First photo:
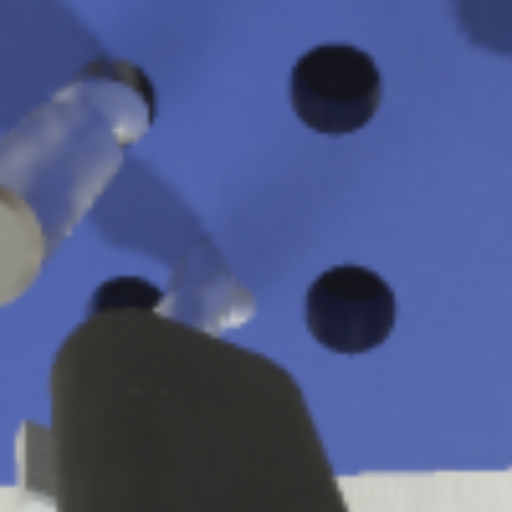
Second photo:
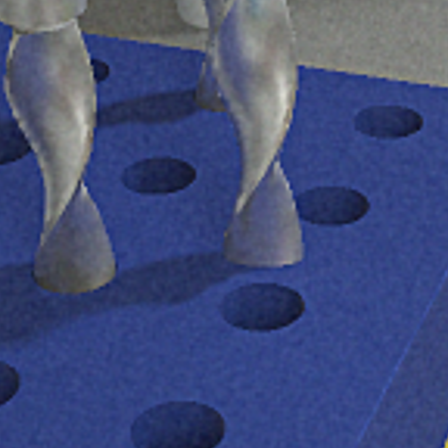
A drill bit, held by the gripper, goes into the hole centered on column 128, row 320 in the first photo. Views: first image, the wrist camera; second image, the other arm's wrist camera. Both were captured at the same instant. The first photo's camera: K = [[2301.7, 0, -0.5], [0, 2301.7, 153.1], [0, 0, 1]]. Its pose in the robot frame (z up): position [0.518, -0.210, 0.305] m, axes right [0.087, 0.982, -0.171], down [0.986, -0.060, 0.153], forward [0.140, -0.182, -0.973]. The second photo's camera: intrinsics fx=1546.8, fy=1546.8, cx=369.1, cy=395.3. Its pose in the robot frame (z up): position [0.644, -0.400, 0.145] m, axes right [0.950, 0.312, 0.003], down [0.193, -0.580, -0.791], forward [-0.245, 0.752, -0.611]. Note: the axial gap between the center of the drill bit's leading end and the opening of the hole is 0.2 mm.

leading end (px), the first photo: (216,282)
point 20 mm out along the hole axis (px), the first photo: (108,359)
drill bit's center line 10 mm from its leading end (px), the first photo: (209,300)
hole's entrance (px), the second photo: (262,306)
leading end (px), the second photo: (263,256)
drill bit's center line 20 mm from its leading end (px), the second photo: (256,123)
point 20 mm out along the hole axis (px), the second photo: (255,170)
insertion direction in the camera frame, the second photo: [0.00, 0.79, 0.61]
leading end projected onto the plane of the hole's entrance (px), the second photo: (263,257)
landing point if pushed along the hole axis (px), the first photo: (216,282)
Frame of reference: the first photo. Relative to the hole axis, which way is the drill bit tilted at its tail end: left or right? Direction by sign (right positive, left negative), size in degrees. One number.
0
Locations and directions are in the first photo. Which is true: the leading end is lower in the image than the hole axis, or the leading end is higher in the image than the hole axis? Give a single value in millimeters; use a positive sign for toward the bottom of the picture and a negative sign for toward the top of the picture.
-5
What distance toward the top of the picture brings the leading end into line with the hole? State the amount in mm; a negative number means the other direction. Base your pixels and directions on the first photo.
-5
